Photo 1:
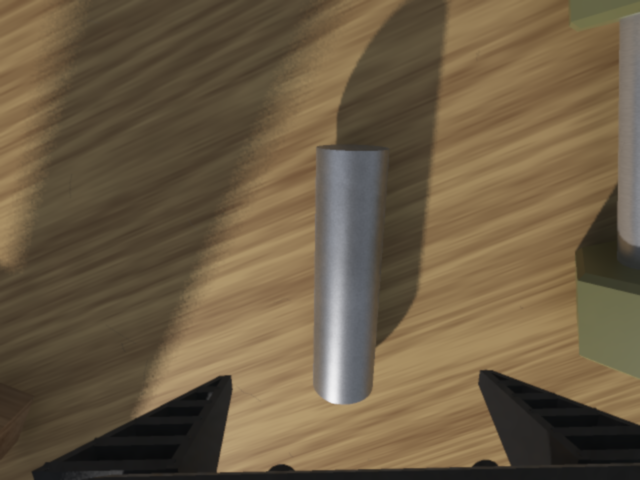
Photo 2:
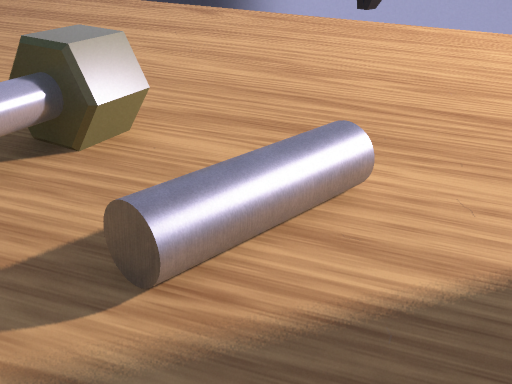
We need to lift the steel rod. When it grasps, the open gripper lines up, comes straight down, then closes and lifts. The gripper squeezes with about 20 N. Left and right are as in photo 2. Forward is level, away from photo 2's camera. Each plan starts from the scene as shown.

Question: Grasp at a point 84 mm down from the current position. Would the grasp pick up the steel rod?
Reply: Yes

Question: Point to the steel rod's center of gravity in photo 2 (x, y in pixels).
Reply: [256, 191]

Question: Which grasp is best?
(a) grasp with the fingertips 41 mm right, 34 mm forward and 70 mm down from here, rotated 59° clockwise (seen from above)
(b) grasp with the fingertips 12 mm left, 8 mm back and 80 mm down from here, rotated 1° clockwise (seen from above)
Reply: (b)

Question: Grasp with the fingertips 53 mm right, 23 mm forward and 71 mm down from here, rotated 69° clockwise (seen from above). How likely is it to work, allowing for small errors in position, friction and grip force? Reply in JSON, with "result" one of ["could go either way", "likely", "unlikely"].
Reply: {"result": "unlikely"}

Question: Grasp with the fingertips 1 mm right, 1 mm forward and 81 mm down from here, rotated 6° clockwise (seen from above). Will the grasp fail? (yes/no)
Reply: no

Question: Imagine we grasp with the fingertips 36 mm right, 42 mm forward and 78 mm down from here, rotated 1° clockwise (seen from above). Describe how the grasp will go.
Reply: It swings in the fingers, since they grip too far from its center of mass.

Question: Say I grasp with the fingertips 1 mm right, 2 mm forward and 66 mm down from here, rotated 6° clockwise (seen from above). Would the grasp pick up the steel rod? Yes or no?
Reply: No

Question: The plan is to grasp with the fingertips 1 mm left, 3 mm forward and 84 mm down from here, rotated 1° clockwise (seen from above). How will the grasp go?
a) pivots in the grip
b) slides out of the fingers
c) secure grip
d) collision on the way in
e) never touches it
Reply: c

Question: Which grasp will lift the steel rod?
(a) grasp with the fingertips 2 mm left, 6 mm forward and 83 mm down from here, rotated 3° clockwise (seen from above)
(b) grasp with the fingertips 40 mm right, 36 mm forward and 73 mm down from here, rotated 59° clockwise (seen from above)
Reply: (a)

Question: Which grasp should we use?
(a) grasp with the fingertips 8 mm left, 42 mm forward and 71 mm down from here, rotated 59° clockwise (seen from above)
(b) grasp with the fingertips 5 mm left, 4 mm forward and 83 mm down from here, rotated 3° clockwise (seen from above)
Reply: (b)
